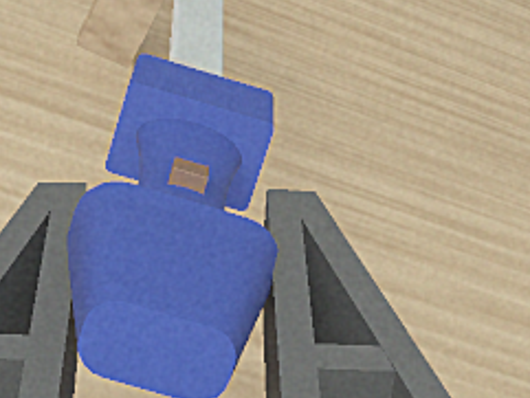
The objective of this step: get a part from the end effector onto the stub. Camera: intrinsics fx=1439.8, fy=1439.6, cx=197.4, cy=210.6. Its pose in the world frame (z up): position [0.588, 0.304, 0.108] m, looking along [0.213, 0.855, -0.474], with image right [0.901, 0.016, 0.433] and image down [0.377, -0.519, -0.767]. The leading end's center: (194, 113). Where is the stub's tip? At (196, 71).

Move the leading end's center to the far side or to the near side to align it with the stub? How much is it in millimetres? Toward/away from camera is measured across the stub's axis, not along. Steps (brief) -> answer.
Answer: Leading end at (194, 113), stub at (196, 71)
Gap along the axis ≈ 13.0 mm
Pushed straight on, it lands at (196, 61)
Its miss has a component of 10.3 px to the near side
Scale that way ≈ 7.91 px/mm
Offset = 10.3 / 7.91 = 1.3 mm
Final answer: far side, 1.3 mm
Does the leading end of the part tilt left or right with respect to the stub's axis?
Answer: right
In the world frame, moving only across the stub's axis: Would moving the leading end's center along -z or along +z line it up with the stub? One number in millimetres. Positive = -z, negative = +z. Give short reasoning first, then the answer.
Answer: Move right ≈ 0.0 mm, along [0.92, 0.00, 0.40]
Move to the far side ≈ 1.3 mm, along [0.40, 0.00, -0.92]
z: 0.0 × 0.4 + 1.3 × -0.92 = -1.2 mm
Final answer: 1.2
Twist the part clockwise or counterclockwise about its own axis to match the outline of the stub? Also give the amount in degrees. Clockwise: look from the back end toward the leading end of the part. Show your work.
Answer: Across its leading end, its midline runs from (127, 93) to (261, 133)
Matched to the stub, that would run from (131, 83) to (256, 143)
So it's rolled about 9° counterclockwise
Final answer: clockwise, 9°
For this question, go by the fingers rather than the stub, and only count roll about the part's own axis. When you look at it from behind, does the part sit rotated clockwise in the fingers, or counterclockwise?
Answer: clockwise
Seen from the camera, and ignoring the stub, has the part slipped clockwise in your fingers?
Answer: Yes
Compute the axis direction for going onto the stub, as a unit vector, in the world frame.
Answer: [0.00, 1.00, 0.00]
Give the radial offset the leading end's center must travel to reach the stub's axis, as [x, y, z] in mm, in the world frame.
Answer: [0.6, 0.0, -1.2]
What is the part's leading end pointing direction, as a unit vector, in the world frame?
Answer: [0.11, 0.98, -0.16]
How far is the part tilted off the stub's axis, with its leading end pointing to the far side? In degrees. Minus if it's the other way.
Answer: 11
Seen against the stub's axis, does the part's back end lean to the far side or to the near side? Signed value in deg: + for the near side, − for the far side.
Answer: 11
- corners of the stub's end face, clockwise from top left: (172, 54), (225, 77), (219, 88), (167, 65)
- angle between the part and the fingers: 15°
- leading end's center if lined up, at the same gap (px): (194, 124)
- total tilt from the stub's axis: 11°
